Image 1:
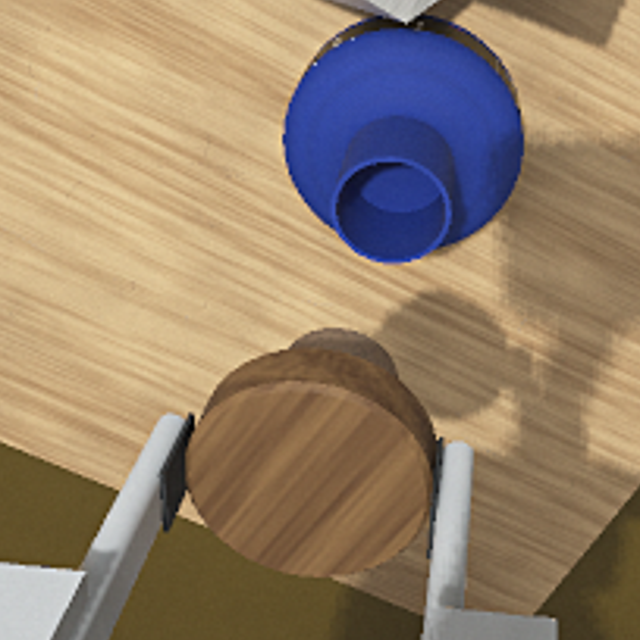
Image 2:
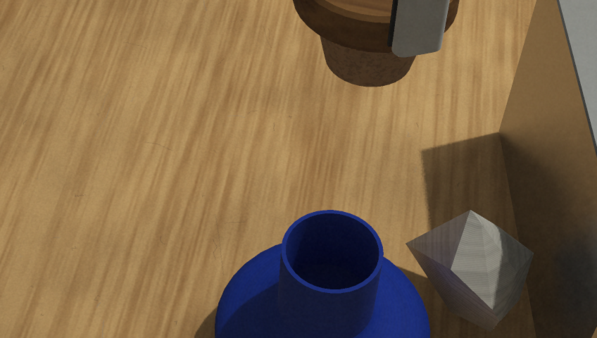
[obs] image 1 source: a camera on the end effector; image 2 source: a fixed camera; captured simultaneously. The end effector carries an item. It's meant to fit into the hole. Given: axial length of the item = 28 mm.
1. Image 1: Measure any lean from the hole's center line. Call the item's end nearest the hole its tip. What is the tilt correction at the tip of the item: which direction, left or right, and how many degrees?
Left, 2°

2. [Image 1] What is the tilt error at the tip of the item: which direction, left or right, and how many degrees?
Right, 2°

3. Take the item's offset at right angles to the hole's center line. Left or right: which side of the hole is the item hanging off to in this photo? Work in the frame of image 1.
left

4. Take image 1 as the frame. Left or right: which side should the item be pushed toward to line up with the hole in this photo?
right

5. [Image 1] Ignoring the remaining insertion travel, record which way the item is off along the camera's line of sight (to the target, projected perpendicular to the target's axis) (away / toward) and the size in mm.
Toward, 3.9 mm

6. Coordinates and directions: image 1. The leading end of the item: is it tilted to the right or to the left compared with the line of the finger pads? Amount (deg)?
0 deg

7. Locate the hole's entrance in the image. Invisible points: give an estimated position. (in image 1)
(390, 211)

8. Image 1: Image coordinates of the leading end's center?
(339, 377)

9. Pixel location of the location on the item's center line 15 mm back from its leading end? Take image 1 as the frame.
(323, 433)

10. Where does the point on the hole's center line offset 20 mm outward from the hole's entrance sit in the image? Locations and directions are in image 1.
(383, 250)

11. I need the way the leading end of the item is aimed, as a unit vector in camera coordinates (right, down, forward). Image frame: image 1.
[0.06, -0.40, 0.92]

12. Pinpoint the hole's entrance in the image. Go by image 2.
(332, 250)

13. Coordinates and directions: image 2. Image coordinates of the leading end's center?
(368, 57)

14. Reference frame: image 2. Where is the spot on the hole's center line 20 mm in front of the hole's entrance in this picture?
(337, 208)

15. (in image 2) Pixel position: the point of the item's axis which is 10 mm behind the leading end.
(371, 25)

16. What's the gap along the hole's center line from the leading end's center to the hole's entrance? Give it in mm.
75.1 mm

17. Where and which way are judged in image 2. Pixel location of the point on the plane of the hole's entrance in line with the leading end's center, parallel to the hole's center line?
(343, 239)

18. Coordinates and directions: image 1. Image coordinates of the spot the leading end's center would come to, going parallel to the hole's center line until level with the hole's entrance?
(379, 195)

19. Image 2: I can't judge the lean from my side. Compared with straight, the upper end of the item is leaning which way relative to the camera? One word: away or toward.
away
